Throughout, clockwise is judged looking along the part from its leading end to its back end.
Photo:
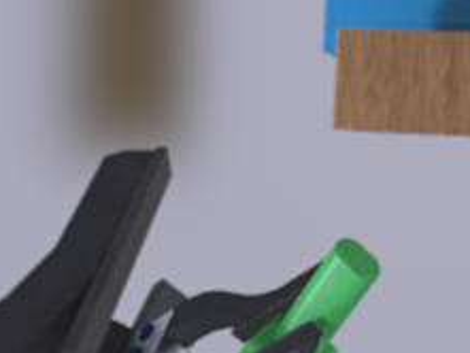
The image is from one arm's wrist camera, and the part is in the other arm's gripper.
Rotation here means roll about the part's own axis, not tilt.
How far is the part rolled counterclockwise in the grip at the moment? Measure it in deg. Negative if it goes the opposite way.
-24
